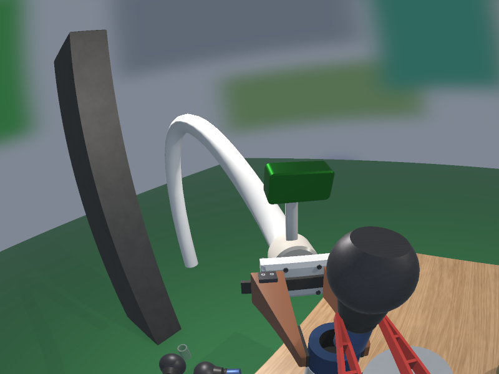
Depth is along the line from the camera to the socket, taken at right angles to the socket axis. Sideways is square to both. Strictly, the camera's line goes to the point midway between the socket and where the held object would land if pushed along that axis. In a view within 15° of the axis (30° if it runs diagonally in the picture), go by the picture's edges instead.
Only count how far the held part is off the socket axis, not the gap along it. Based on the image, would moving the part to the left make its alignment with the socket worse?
No

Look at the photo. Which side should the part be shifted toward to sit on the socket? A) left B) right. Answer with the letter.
A

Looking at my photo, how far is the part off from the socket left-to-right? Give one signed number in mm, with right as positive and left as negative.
+9 mm

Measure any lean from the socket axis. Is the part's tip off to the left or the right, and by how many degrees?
The left, 4.2°

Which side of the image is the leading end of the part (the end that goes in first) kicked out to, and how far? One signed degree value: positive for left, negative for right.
4.2°

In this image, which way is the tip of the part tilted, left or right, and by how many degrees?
Left, 4.2 degrees

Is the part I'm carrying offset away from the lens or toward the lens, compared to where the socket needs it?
It's offset toward the lens.

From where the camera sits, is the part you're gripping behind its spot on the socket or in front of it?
In front

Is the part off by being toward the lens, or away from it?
Toward the lens, 2 mm.

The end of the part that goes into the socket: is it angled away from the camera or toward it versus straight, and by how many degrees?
Away from the camera, 1.9°
